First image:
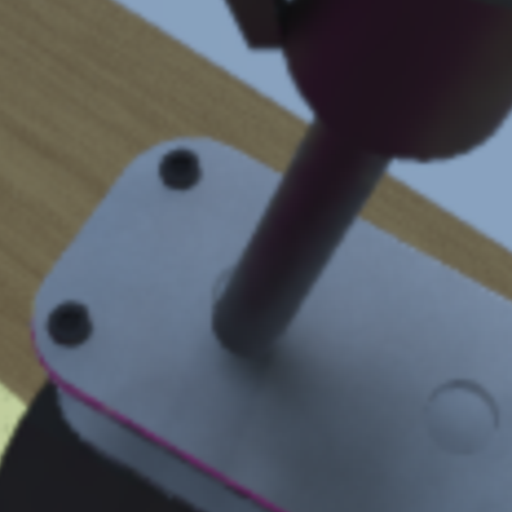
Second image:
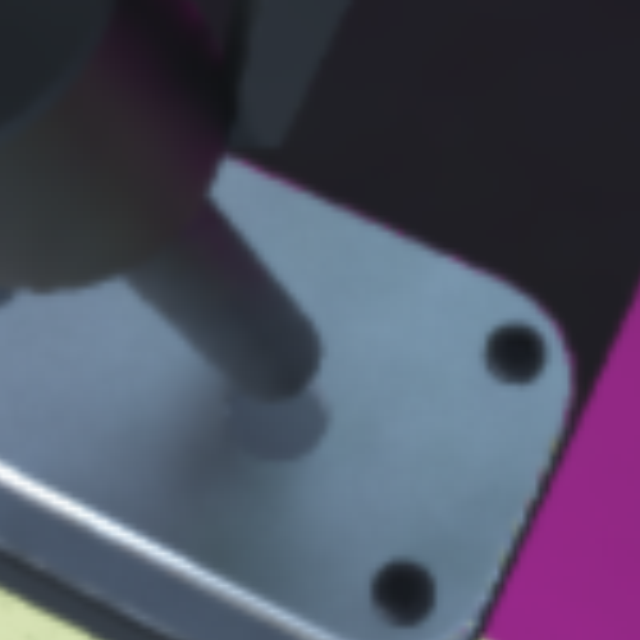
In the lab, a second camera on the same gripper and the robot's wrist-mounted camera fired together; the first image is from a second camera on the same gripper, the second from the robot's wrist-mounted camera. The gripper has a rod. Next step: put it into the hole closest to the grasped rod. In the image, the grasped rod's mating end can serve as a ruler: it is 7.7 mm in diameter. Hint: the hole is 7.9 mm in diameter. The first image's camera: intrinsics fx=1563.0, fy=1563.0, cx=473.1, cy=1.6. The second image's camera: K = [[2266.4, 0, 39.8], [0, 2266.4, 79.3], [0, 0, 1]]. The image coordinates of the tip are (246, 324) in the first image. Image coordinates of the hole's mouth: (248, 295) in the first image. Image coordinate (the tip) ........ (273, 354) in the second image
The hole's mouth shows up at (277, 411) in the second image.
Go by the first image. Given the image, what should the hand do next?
Swing the rod's tail end 14° left and 3° to the near side, pivoting on its tip. Shift the rod 3.9 mm to the far side. Then push it straight in.
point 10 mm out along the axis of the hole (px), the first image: (246, 262)
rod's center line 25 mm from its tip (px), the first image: (306, 219)
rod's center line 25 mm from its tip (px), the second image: (192, 266)
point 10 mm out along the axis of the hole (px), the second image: (280, 368)
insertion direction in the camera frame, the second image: [0.07, 0.44, 0.89]
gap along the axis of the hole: 2.0 mm
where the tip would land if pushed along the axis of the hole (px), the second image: (272, 363)
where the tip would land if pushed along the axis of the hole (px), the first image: (247, 330)
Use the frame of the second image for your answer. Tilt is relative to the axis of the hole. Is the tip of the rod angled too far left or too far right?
Too far right
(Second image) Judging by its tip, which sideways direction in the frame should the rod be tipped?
Left
